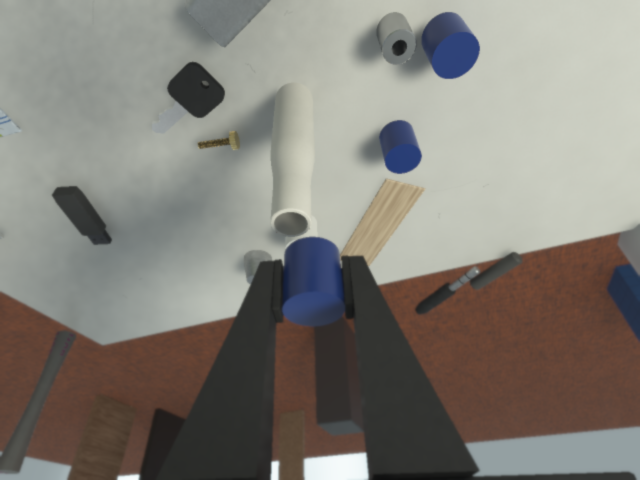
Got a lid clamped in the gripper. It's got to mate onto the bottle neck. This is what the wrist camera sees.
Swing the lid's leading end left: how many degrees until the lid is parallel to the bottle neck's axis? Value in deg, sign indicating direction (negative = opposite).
-1

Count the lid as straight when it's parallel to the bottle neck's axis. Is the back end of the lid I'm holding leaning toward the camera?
Yes.

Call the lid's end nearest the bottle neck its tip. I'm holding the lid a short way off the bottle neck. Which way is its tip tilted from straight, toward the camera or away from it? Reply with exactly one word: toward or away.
away

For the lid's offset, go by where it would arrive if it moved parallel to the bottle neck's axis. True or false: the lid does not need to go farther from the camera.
True

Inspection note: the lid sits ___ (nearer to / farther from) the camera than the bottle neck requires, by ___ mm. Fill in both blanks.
Farther from, 1 mm

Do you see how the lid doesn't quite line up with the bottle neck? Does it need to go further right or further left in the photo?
It needs to go further left.

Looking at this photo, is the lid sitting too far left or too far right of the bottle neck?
It's sitting too far right.

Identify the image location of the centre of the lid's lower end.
[311, 255]

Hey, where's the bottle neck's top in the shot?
[290, 223]

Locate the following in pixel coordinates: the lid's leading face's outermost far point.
[311, 272]

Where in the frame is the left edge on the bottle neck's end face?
[270, 223]

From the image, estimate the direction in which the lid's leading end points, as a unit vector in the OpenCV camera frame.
[-0.02, -0.74, 0.68]

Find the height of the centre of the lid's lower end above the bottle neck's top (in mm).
13 mm

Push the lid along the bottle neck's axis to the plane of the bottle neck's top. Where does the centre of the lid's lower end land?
[311, 226]

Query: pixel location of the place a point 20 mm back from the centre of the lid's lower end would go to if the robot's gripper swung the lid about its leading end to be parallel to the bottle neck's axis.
[313, 307]
